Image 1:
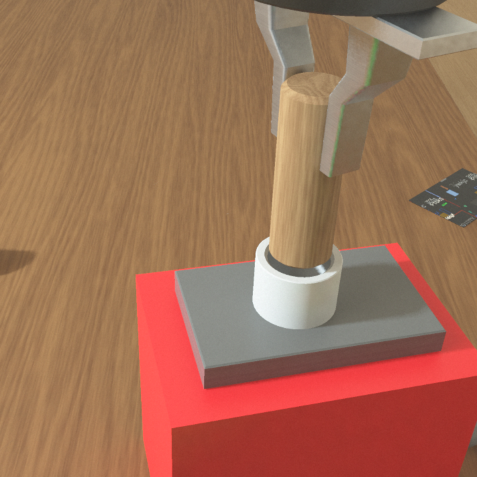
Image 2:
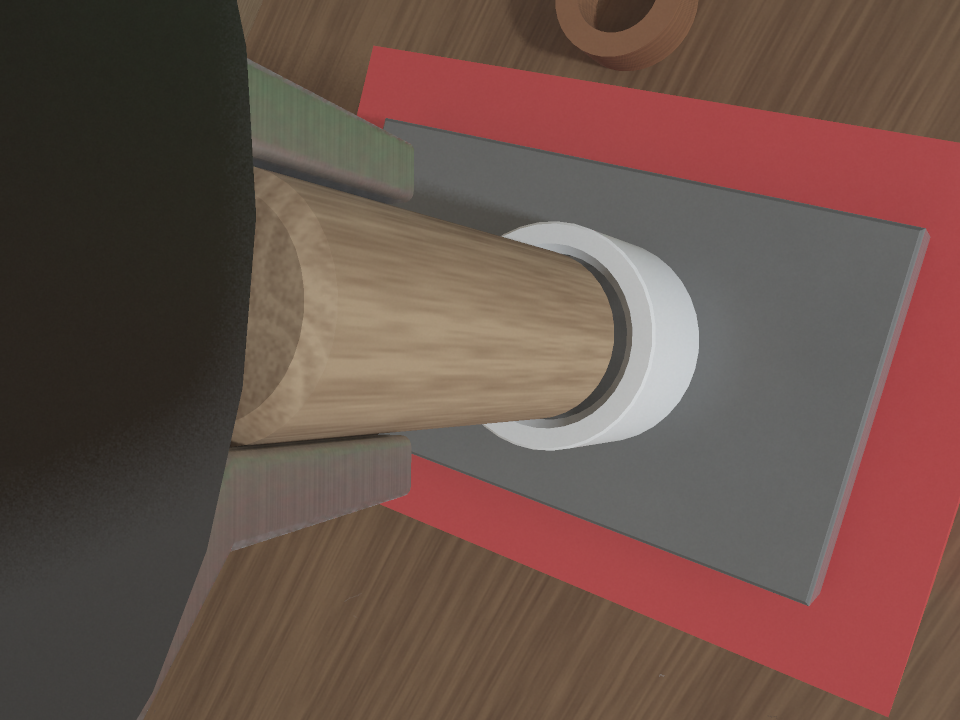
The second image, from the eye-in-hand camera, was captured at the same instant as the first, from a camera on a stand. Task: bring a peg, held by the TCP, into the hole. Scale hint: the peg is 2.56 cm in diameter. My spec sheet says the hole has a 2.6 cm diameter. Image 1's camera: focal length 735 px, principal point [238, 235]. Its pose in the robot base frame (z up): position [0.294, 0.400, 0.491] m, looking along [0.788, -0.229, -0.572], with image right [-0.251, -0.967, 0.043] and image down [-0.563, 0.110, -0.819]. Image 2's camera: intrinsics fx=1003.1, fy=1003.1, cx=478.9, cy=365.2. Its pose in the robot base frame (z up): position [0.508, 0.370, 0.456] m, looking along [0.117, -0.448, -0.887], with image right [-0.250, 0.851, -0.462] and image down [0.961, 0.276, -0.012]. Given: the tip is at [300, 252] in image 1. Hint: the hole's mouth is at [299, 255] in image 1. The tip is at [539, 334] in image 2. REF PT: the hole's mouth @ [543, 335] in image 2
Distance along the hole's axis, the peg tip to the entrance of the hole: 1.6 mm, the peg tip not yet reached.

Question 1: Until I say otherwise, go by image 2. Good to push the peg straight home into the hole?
Yes. It's lined up and straight, so push it straight in.
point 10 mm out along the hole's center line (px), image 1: [301, 235]
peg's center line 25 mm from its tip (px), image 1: [305, 200]
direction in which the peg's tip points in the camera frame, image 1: [-0.04, 0.82, 0.57]
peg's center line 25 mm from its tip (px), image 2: [462, 327]
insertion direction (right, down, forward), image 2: [0.46, 0.01, 0.89]
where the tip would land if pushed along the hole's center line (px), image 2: [543, 335]
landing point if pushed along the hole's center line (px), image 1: [299, 255]
